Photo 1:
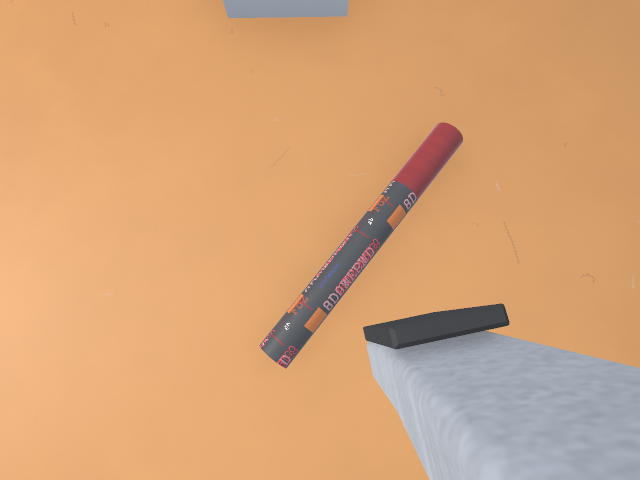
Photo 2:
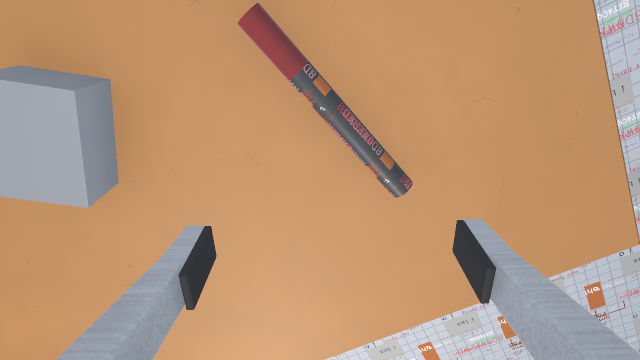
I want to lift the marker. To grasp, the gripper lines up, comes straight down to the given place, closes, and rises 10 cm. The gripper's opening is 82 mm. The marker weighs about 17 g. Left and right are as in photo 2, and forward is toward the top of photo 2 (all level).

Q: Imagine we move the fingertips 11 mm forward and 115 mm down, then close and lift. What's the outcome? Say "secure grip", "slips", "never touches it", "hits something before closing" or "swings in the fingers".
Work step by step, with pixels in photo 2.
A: Open fingertips: [260, 120] and [394, 116]
Their height above the table: 4 mm
Way in: clear.
The fingers overlap it by 12 mm from their tips.
Width at the pads: 27 mm
Once gripped, the pads press on it head-on.
Weight: about 17 g
Center of mass: [332, 109], 8 mm horizontally from the middle of where it's gripped
The pads can hold that.
Answer: secure grip

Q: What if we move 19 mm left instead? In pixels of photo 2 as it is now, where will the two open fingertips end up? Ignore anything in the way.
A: [159, 241] and [398, 235]

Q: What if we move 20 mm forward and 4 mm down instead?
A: [210, 182] and [459, 176]

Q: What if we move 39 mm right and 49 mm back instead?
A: [327, 343] and [534, 339]

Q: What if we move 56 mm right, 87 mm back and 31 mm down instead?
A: [357, 348] and [517, 345]

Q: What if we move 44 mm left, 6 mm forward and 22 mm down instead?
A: [115, 195] and [325, 190]

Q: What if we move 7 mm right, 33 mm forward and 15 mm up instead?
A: [211, 168] and [517, 161]

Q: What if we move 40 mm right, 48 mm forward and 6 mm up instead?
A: [332, 108] and [632, 99]

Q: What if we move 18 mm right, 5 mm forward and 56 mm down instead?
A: [280, 165] and [453, 161]
